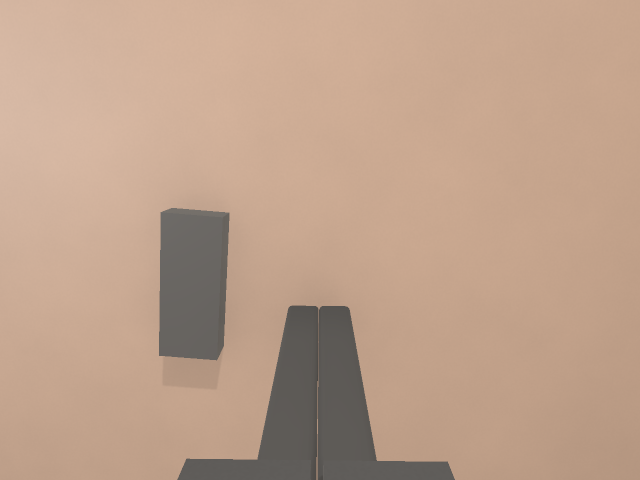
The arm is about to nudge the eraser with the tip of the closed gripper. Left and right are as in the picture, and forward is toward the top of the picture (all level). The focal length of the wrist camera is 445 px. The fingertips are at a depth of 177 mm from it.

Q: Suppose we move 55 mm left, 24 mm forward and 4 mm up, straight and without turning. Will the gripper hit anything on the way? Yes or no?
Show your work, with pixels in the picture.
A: Path of the gripper's tip: [318, 331] to [173, 276]
Height above the table: 4 mm to 9 mm
After 27 mm, a finger hits the eraser at [219, 287].
Answer: Yes
